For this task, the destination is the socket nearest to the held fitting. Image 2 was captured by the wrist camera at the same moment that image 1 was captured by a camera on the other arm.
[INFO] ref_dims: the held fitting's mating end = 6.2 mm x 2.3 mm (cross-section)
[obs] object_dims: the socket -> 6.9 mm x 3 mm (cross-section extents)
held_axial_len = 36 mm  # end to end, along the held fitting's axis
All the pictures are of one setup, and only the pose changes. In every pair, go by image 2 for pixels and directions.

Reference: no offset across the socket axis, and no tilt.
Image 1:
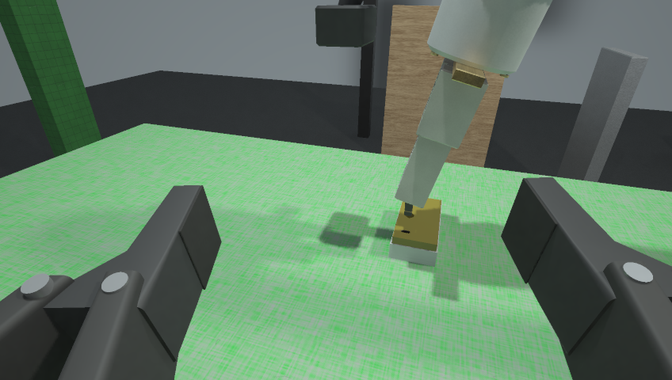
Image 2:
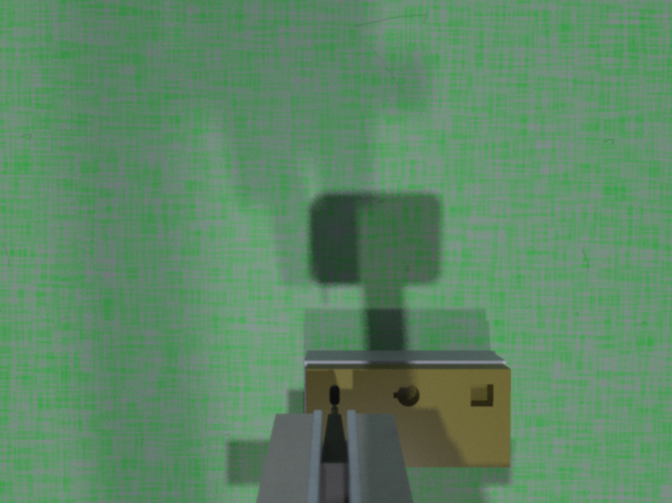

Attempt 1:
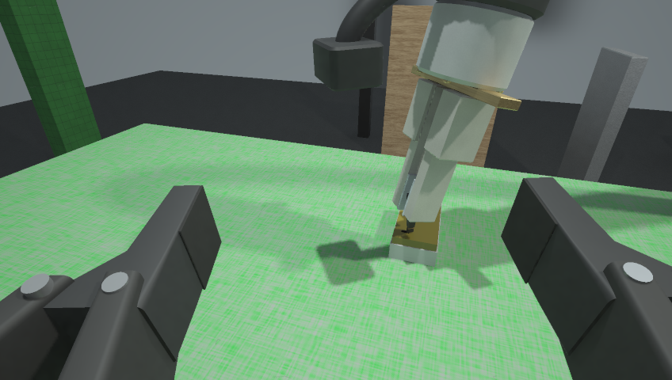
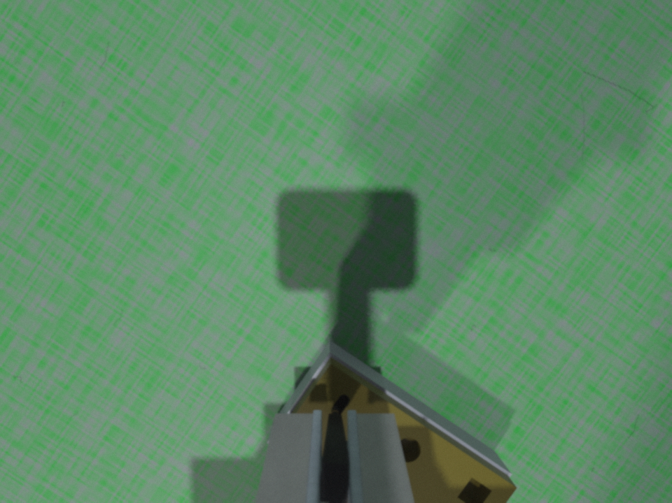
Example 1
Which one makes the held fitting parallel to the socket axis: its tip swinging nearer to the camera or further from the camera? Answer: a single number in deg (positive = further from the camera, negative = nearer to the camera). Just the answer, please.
-2

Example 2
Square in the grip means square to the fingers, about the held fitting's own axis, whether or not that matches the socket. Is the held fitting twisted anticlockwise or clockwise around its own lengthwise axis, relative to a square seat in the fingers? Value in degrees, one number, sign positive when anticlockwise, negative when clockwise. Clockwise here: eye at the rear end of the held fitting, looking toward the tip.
-5

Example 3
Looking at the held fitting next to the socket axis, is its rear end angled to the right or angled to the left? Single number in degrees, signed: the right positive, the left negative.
-1
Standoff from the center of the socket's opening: 0.0007 m

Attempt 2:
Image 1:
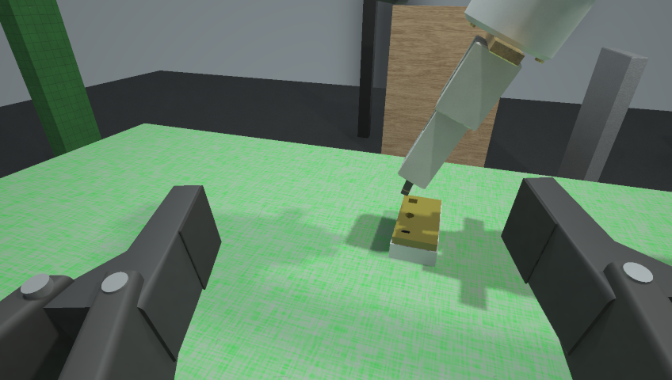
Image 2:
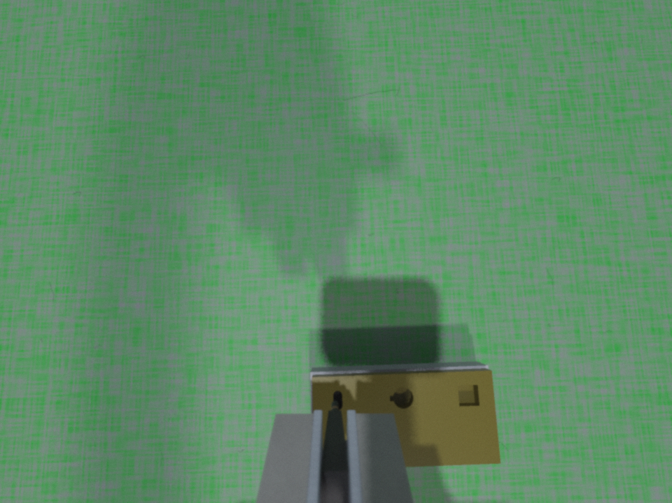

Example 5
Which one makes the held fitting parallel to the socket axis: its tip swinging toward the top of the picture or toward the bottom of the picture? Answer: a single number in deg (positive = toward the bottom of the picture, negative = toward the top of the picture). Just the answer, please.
+15

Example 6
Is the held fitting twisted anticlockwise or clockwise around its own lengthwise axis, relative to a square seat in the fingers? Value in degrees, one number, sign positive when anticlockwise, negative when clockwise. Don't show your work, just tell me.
0

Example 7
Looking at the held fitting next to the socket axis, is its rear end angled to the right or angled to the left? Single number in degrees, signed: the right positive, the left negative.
0
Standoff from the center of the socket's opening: 0.0354 m
